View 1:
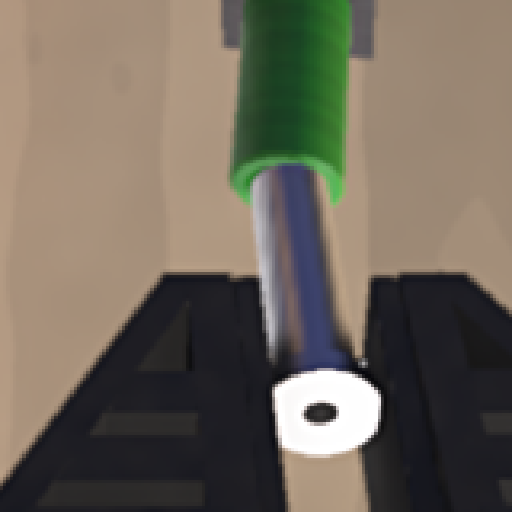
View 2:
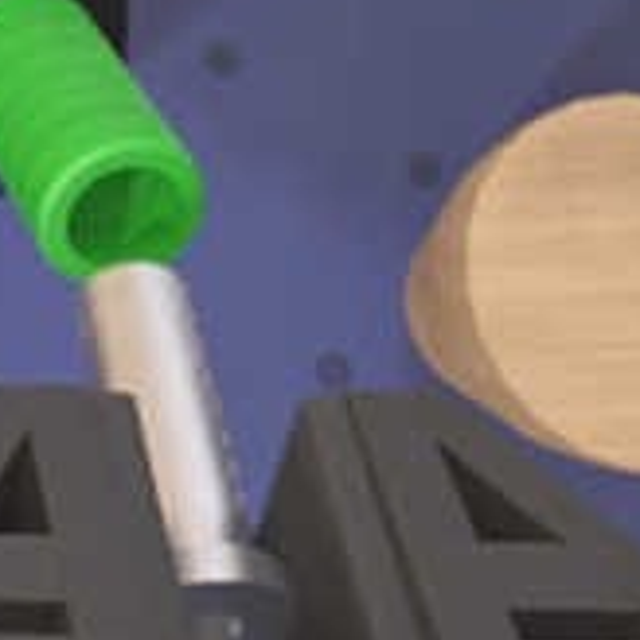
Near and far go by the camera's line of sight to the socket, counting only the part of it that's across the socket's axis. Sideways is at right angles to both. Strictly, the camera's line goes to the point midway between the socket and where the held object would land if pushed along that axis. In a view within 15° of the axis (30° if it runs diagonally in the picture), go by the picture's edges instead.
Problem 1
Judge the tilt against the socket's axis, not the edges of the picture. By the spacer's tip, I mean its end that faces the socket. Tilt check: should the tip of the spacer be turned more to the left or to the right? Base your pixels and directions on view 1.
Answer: right

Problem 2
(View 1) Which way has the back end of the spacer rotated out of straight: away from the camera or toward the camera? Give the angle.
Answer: Toward the camera, 13°

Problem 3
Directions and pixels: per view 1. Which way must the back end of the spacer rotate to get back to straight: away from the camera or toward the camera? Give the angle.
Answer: Away from the camera, 13°

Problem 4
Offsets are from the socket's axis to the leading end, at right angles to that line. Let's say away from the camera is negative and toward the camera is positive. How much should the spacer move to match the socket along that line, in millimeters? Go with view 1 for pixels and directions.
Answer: -3.9 mm
